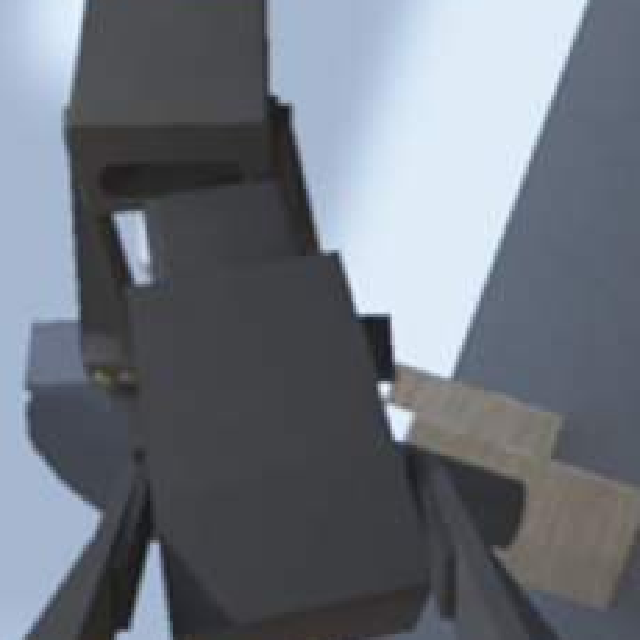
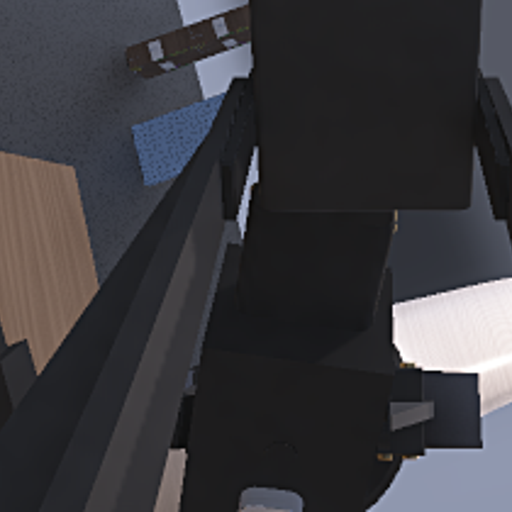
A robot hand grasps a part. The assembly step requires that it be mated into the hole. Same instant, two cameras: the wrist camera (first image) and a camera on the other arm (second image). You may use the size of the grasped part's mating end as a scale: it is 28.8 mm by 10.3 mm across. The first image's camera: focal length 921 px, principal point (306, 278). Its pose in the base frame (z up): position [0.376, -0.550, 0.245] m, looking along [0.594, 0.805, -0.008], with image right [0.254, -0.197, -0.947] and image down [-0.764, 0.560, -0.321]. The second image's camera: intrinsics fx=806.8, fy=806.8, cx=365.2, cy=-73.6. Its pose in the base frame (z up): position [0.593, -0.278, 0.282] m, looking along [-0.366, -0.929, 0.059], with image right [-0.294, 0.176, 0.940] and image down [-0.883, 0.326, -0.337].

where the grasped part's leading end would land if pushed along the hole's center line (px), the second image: (323, 174)
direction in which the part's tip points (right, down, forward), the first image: [-0.21, -0.81, 0.55]
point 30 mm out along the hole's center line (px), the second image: (367, 300)
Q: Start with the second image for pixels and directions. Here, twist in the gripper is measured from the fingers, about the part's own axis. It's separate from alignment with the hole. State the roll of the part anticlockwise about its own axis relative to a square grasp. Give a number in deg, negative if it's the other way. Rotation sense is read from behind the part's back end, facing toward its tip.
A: 0.0
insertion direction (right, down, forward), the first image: [-0.04, -0.82, 0.56]
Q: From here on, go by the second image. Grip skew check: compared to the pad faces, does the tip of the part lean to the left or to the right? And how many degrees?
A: right, 9.9 deg
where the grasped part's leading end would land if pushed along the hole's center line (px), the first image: (216, 179)
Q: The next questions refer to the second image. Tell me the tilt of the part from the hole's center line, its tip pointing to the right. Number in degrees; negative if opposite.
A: 9.9
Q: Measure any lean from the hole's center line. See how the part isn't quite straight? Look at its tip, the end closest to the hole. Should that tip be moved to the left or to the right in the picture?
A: Left
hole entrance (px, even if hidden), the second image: (367, 176)
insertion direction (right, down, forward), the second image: [0.00, -0.94, -0.33]
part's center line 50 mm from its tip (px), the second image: (288, 391)
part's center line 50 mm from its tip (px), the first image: (263, 432)
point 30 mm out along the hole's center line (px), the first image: (167, 307)
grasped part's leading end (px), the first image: (215, 203)
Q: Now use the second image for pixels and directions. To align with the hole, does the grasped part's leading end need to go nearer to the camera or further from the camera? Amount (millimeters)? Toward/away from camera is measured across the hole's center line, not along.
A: nearer, 1 mm
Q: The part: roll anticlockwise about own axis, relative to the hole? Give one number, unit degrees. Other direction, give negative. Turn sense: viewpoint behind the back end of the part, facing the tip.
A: 0.6
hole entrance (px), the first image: (174, 182)
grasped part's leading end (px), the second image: (324, 201)
